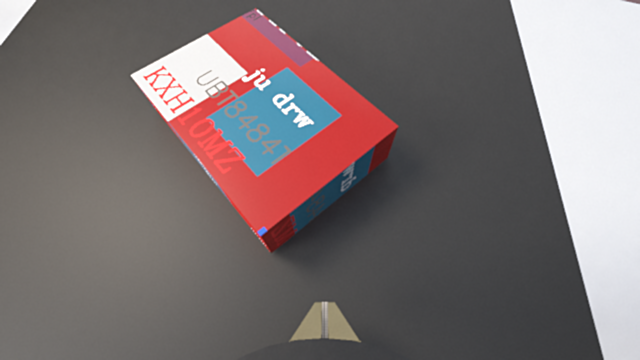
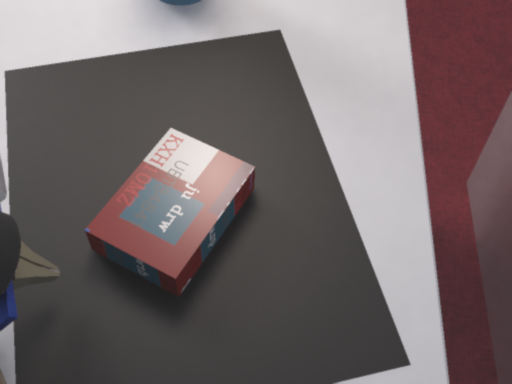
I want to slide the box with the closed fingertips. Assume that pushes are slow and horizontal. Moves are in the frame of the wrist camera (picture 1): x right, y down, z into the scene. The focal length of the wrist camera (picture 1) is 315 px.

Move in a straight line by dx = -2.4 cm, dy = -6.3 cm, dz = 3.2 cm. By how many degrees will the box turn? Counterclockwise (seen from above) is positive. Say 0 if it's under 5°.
0

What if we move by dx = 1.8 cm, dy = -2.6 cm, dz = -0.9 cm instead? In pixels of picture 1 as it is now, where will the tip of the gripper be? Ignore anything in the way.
(379, 241)

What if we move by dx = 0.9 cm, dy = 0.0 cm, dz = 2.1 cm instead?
(344, 289)

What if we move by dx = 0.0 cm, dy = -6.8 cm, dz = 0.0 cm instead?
(324, 119)
